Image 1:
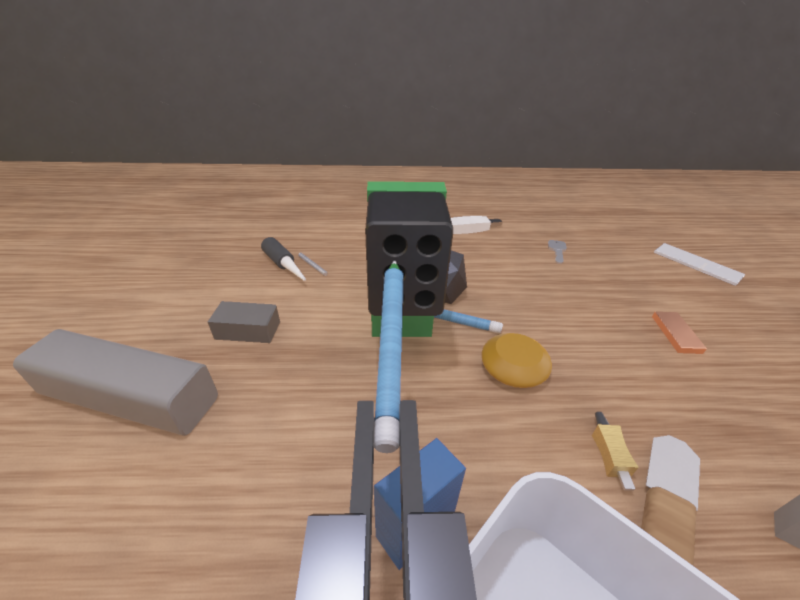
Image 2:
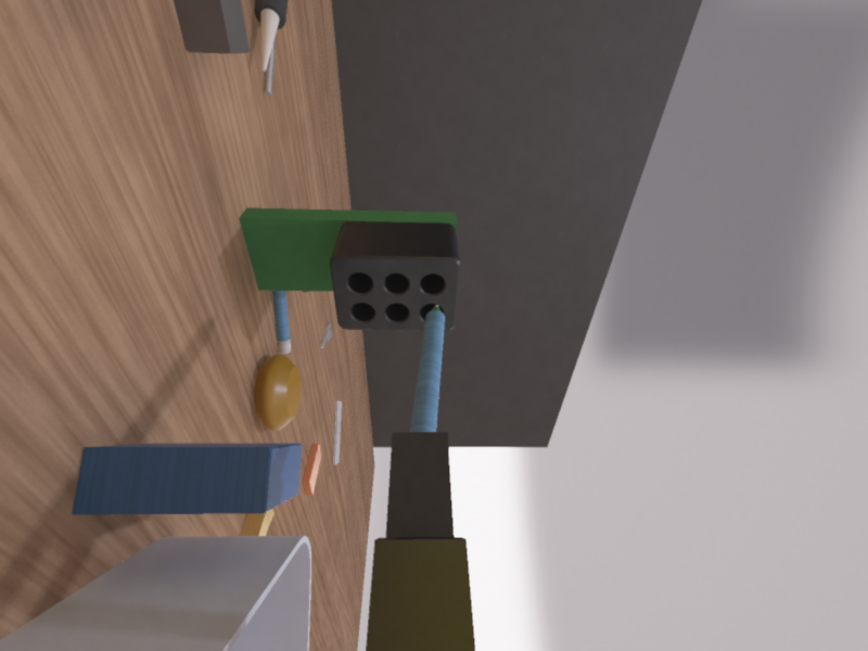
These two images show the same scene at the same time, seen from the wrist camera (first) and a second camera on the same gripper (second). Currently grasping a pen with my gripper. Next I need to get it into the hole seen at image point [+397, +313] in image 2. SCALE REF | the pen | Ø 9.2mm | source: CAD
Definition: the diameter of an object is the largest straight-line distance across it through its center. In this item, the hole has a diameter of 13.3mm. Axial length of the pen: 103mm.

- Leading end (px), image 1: [394, 261]
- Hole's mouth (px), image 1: [426, 274]
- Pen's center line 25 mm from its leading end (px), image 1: [393, 293]
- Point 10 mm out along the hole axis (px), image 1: [428, 283]
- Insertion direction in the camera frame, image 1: [-0.02, -0.64, 0.77]
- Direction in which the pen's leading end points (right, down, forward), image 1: [0.02, -0.70, 0.71]
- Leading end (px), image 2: [436, 305]
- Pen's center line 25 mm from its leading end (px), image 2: [433, 335]
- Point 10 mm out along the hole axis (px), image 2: [396, 324]
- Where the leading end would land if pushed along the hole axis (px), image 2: [435, 284]
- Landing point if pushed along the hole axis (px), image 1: [393, 243]
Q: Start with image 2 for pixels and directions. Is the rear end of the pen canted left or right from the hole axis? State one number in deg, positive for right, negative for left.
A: -5
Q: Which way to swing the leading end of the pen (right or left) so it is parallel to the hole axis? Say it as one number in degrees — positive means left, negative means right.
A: 5
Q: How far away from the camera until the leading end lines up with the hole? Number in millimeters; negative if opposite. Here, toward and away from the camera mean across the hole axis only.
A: 20.4
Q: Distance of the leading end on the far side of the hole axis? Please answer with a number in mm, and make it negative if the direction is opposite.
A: -20.4
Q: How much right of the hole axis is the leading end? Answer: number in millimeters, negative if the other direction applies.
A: 21.5
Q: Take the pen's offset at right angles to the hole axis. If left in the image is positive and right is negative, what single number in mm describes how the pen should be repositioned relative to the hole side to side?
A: +21.5 mm
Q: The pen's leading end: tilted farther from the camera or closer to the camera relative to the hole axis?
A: Farther
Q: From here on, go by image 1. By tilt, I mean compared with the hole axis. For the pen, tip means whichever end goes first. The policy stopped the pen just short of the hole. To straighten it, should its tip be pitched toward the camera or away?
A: Its tip should be pitched away from the camera.
